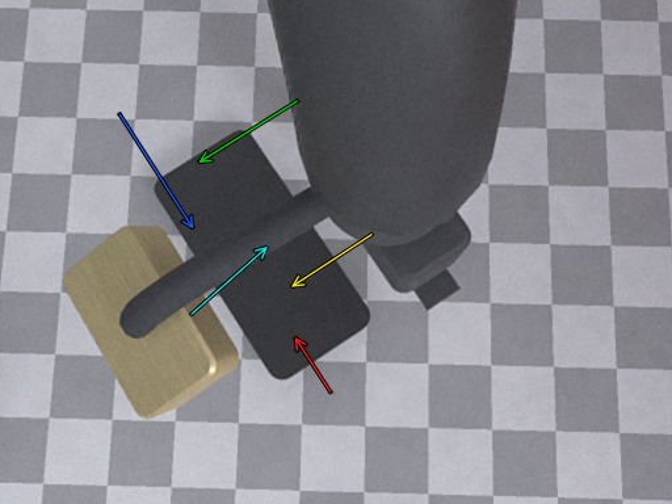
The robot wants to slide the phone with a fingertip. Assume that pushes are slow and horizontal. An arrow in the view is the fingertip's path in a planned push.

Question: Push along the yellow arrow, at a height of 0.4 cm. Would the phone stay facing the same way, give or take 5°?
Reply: No.

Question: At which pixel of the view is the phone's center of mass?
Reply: (261, 252)

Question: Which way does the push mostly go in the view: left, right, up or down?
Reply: left
